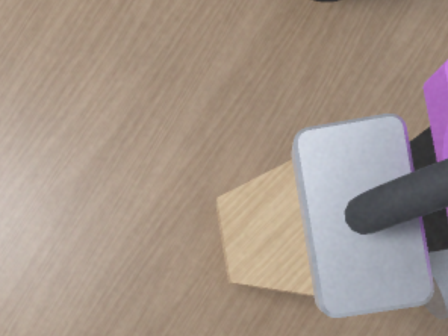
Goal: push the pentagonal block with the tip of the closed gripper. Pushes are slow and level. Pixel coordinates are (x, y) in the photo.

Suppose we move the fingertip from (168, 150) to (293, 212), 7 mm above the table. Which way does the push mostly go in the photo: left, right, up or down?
right

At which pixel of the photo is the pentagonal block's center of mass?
(278, 233)

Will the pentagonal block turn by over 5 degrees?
Yes
